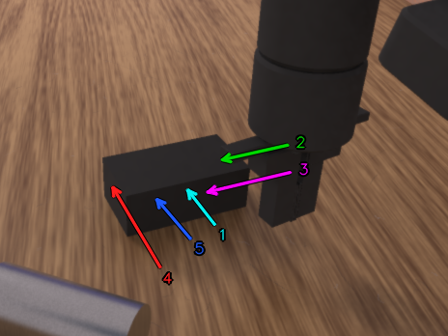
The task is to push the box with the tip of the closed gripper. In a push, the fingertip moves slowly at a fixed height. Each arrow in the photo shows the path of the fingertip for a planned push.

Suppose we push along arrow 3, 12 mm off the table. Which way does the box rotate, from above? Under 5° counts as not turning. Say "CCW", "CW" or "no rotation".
CW

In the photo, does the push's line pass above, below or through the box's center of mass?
Below it

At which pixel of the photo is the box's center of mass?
(174, 182)

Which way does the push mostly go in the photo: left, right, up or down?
left
